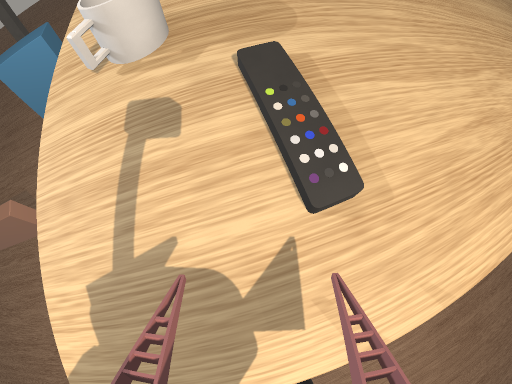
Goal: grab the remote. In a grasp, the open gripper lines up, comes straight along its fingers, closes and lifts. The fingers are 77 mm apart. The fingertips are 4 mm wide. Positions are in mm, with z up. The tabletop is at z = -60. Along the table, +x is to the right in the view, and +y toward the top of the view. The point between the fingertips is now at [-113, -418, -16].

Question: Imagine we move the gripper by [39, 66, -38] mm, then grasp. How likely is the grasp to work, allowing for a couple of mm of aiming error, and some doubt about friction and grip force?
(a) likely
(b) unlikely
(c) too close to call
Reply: a

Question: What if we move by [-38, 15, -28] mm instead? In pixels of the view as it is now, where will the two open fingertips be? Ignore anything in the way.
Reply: [145, 250] and [259, 253]

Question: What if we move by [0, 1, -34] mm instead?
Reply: [199, 274] and [317, 273]
